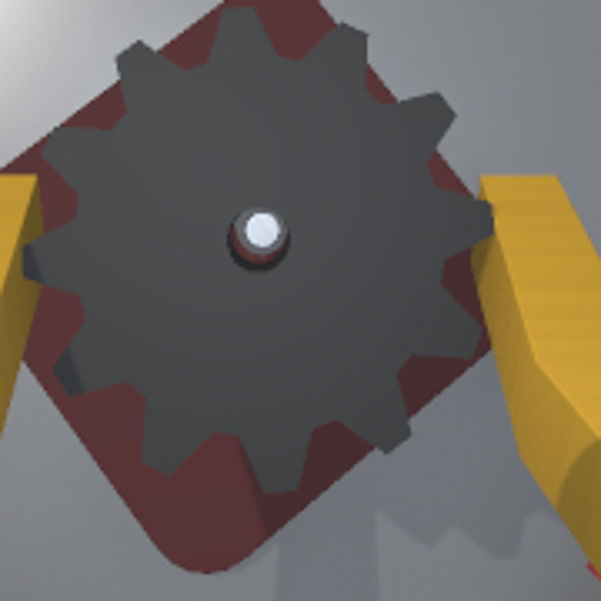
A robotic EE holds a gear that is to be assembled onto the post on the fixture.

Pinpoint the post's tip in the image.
(262, 229)

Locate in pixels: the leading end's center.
(259, 234)

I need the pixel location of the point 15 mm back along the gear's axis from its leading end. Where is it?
(258, 239)

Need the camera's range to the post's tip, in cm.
13.9 cm

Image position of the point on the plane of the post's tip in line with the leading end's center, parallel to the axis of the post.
(257, 231)

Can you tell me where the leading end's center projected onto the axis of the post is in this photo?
(264, 232)

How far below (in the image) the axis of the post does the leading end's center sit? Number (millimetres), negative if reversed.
0

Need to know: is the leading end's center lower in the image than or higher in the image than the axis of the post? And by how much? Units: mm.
0 mm

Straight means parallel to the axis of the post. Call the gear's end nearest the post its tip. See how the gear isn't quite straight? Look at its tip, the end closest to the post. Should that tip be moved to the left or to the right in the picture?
Left

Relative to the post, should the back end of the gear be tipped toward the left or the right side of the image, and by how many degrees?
Toward the right side, 2 degrees
